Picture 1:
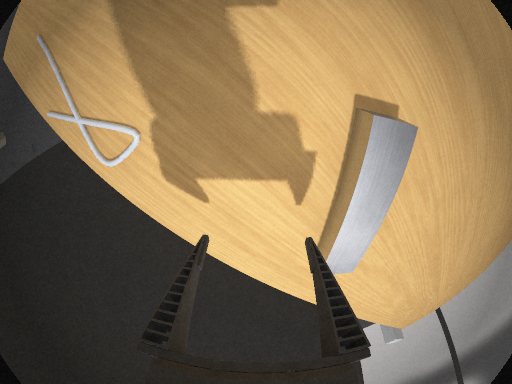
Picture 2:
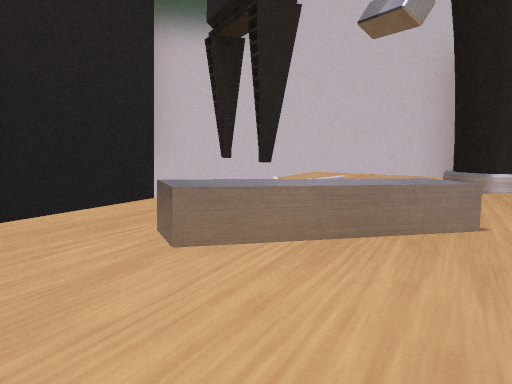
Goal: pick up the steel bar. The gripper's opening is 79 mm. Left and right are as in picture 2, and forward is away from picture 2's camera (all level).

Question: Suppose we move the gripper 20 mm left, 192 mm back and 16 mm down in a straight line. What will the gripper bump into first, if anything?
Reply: The steel bar
